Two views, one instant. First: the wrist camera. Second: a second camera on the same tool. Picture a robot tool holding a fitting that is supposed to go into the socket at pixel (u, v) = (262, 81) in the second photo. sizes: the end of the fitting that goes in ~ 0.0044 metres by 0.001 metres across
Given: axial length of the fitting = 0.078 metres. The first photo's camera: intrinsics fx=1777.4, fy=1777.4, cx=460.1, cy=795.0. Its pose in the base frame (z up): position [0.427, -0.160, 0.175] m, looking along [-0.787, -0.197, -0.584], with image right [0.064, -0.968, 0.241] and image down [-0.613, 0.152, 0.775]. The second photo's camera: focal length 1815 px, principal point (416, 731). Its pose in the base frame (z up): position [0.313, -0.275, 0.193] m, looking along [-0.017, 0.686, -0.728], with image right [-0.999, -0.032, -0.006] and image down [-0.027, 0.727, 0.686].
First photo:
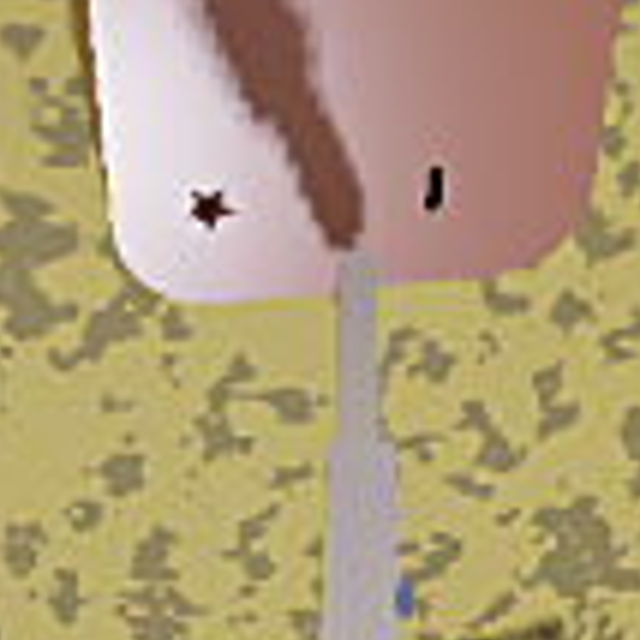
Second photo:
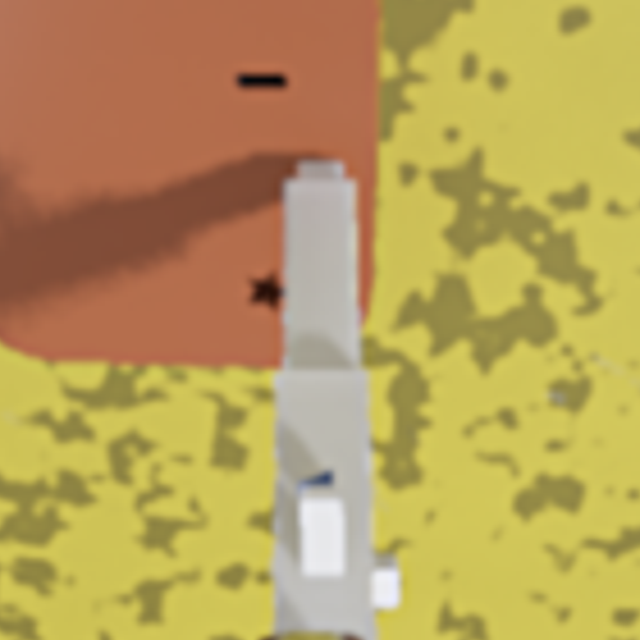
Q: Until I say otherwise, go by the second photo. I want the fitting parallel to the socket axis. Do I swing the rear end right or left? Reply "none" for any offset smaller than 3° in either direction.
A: Left
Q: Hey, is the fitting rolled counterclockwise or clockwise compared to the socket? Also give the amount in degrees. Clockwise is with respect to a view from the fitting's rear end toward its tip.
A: 1° counterclockwise
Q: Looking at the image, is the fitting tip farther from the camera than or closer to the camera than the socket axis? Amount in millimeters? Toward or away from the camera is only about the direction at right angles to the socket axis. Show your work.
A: The second photo: tip at (320, 166), socket at (262, 81)
The first photo: tip at (357, 250), socket at (434, 189)
Let g be the gap along the axis, d the offset away from the second photo's camera, and s the offset to the right in the second photo
s ≈ 6.5 mm
In the second photo it looks 6.6 mm out along the axis: 0.41 g + 0.91 d - 0.04 s = 6.6
In the first photo it looks 2.3 mm out along the axis: 0.59 g - 0.4 d + 0.7 s = 2.3
Solving: g = 1.0 mm, d = 7.1 mm
Final answer: 7.1 mm farther
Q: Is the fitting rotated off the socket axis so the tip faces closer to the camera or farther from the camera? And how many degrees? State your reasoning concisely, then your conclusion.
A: Tip at (320, 166)
50 mm back along its center line: (324, 560)
If it were straight, that would be at (291, 464)
The difference has a component of 98.8 px farther from the camera
At about 10.19 px/mm, that's 98.8 / 10.19 = 9.7 mm
Its rear end leans asin(9.7 / 50) = 11° that way, so its tip points closer to the camera
Final answer: 11° closer
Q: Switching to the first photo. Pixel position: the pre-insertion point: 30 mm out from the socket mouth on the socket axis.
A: (513, 384)
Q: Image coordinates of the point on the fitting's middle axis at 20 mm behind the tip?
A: (357, 388)
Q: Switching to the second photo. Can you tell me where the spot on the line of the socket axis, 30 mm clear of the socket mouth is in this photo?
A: (237, 235)
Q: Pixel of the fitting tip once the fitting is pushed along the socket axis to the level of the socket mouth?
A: (320, 161)
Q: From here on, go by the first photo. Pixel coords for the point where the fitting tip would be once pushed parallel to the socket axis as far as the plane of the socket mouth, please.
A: (354, 244)
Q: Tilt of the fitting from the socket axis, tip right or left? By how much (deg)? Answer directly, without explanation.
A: 12° right
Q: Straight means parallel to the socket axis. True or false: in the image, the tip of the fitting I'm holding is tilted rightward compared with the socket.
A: True
